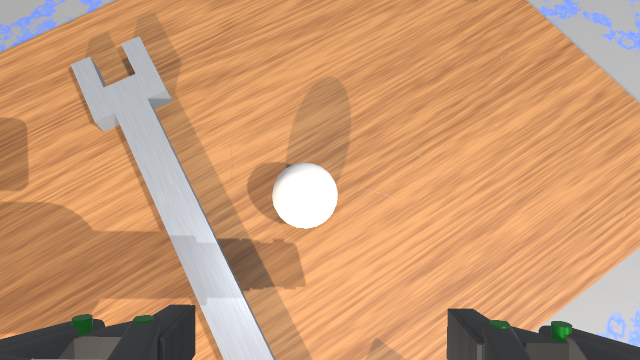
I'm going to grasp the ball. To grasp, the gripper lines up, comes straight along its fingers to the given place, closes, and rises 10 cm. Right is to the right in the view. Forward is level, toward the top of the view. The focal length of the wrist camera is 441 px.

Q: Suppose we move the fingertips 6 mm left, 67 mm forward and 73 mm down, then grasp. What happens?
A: It's held firmly, and lifts cleanly.

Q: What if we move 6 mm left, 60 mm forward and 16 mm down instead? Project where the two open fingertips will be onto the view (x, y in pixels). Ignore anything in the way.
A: [207, 165] and [401, 168]

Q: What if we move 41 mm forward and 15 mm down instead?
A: [217, 211] and [421, 213]
